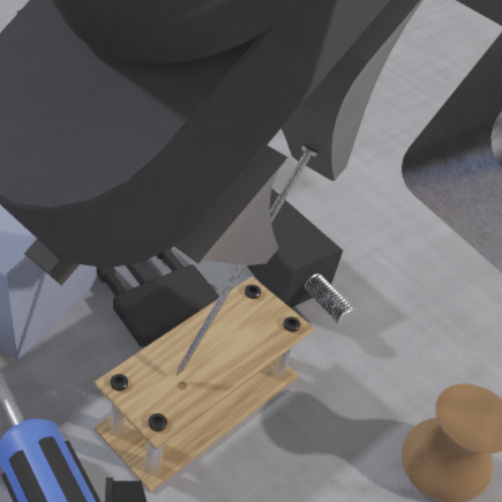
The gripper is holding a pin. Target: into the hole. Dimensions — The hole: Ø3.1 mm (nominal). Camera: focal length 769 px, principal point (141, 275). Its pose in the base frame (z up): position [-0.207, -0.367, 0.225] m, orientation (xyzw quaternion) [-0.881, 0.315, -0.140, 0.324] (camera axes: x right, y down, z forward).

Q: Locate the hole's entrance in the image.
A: (182, 385)
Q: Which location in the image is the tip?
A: (176, 376)
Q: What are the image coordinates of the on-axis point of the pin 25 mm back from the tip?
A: (214, 311)
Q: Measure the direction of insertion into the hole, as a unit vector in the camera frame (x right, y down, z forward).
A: [-0.04, 0.66, 0.75]
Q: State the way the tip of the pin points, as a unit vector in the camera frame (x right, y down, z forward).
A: [-0.43, 0.81, 0.41]
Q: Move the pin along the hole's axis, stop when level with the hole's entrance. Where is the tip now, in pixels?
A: (175, 379)
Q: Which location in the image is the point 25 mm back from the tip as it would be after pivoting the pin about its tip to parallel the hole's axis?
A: (183, 325)
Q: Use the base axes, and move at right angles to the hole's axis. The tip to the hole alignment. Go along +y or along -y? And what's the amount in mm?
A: 2.7 mm -y
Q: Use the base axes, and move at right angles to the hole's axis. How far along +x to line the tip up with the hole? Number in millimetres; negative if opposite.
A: 0.1
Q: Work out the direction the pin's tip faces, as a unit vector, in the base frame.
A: [-0.51, 0.00, -0.86]
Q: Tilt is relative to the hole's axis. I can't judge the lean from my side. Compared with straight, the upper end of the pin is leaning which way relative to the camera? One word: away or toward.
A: away
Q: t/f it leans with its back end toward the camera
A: false
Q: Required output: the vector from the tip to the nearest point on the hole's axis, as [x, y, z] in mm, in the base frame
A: [0.1, -2.7, 0.0]
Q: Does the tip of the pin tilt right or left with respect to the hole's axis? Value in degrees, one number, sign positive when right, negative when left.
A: -19.6
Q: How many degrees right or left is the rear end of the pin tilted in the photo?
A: 19.6° right.
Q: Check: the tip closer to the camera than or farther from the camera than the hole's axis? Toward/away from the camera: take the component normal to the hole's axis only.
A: Farther
